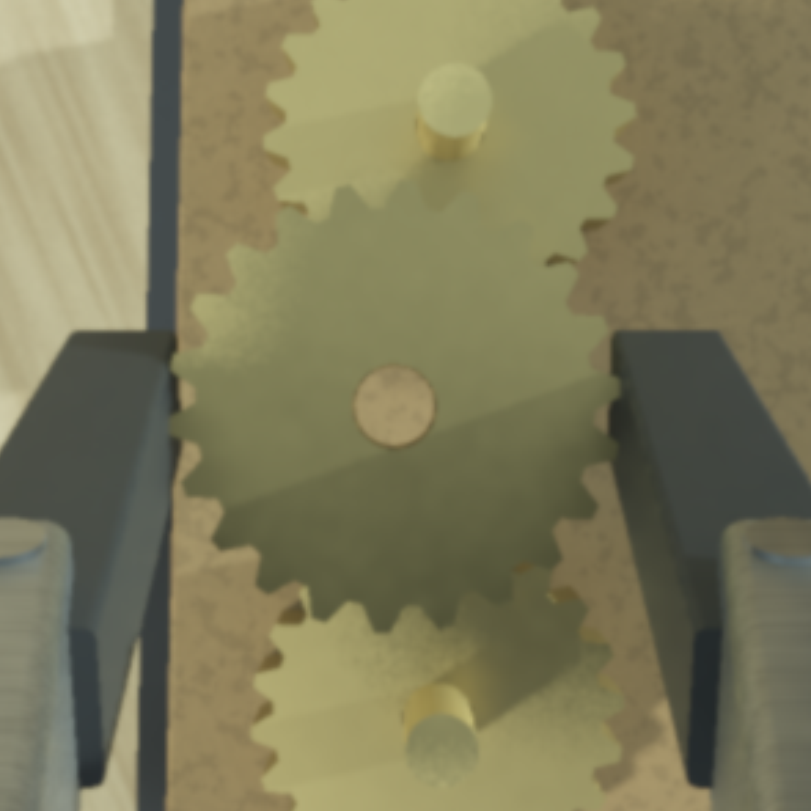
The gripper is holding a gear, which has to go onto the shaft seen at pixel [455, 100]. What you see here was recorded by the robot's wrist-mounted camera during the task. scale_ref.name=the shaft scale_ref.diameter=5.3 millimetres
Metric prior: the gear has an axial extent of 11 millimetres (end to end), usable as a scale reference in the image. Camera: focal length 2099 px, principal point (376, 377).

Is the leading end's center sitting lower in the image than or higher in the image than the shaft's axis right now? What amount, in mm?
Lower, 22.0 mm
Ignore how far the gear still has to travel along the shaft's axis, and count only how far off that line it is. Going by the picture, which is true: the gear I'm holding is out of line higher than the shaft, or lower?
lower
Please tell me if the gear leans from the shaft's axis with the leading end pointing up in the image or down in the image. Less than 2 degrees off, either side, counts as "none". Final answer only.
none
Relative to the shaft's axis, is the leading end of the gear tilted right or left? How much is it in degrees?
0 degrees
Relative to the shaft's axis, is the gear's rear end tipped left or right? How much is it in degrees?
0 degrees
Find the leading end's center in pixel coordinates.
(394, 405)
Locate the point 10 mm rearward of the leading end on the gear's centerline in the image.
(394, 406)
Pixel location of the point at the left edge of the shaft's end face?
(418, 100)
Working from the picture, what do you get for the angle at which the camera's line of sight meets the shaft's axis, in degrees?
8 degrees
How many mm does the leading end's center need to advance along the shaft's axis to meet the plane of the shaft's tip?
Unclear from nearly end-on: probably 0 to 12 mm. A side view would settle it.
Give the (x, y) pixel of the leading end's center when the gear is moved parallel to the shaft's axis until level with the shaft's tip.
(394, 405)
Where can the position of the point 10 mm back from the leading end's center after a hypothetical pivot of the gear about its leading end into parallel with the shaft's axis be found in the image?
(394, 406)
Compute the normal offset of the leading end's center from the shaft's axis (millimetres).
22.4 mm
